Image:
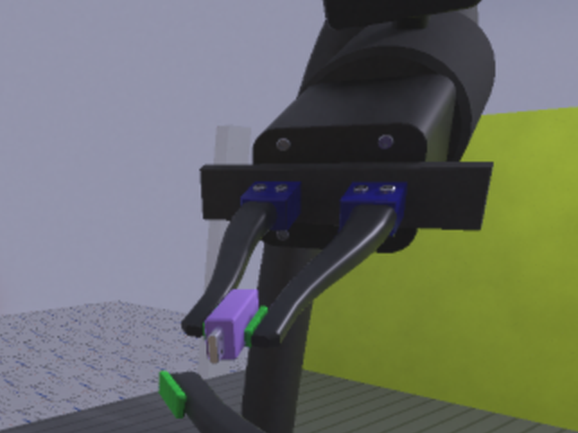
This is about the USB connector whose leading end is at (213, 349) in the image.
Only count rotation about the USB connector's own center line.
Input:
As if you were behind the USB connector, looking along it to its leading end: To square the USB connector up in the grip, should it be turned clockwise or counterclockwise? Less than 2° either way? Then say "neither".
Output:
Counterclockwise
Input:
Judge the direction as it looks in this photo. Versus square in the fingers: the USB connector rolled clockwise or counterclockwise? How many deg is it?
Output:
Counterclockwise, 6°
